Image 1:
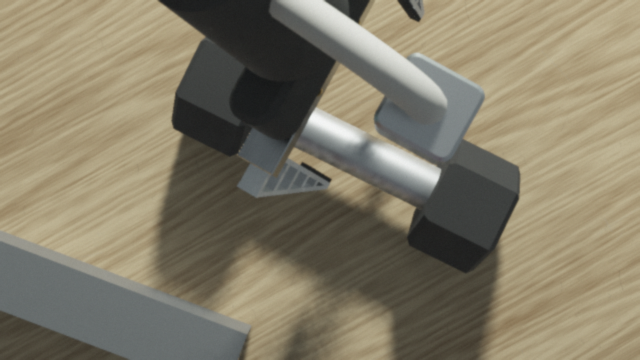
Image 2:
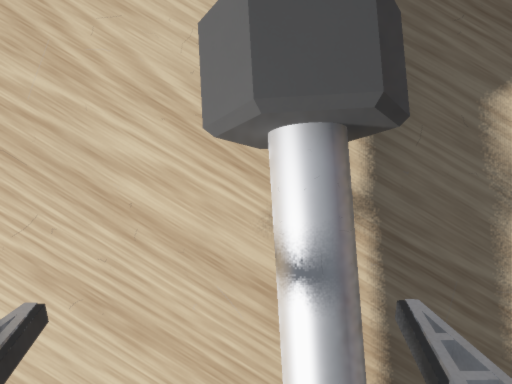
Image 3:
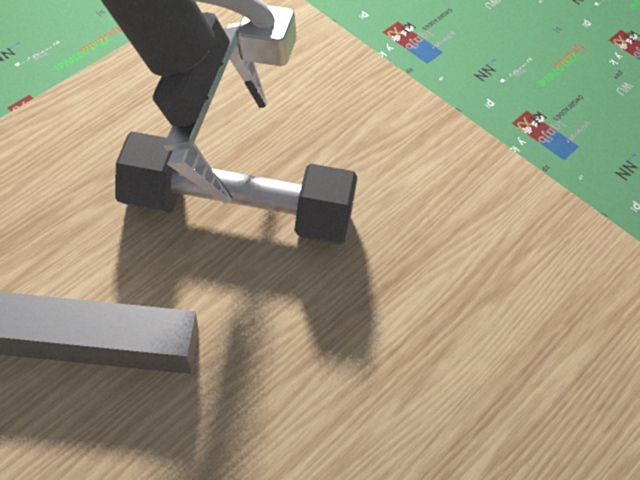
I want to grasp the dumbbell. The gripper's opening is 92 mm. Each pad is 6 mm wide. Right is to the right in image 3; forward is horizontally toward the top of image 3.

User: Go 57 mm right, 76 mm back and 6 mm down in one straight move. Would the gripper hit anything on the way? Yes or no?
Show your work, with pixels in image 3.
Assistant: Path of the gripper's tip: [246, 150] to [319, 238]
Height above the table: 41 mm to 35 mm
After 71 mm, a finger hits the dumbbell at [312, 168].
Answer: Yes
